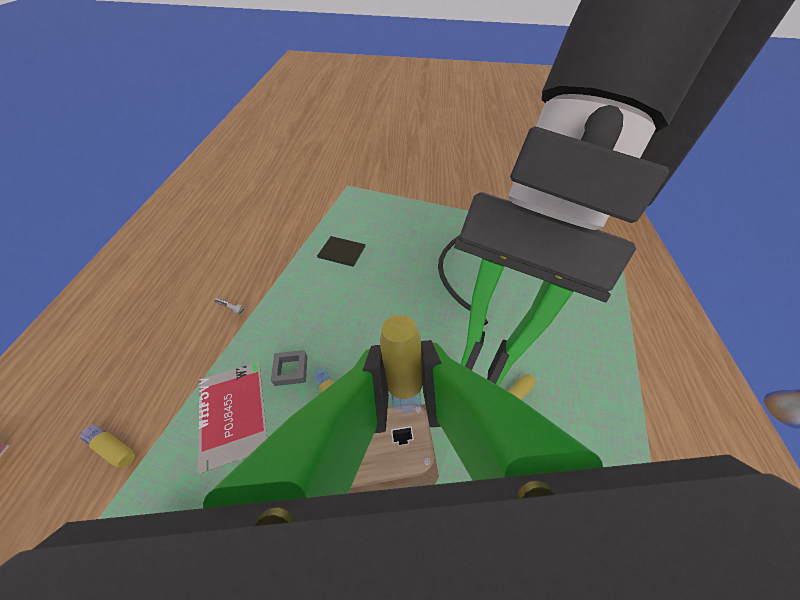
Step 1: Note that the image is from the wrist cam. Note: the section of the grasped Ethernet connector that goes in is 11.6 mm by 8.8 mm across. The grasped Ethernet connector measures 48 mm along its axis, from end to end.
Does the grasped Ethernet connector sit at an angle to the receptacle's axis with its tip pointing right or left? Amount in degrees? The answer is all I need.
right, 5.1°

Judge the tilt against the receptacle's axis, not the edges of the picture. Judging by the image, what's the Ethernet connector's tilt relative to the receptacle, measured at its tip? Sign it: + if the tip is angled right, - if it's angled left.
5.1°

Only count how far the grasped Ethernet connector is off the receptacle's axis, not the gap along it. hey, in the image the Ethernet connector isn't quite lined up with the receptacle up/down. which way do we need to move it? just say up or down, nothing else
up

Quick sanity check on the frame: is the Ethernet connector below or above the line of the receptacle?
Below

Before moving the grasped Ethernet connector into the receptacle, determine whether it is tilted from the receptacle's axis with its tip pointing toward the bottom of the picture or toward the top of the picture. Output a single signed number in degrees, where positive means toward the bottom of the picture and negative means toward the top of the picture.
+13.2

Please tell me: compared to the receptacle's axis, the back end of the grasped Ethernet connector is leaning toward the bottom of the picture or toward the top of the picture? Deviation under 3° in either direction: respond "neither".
up
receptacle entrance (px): x=402, y=434
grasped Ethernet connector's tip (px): x=406, y=401
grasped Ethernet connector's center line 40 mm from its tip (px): x=400, y=343
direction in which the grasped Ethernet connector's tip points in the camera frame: [0.05, 0.72, 0.69]
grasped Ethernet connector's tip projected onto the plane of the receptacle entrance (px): x=402, y=437
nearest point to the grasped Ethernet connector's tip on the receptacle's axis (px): x=406, y=397
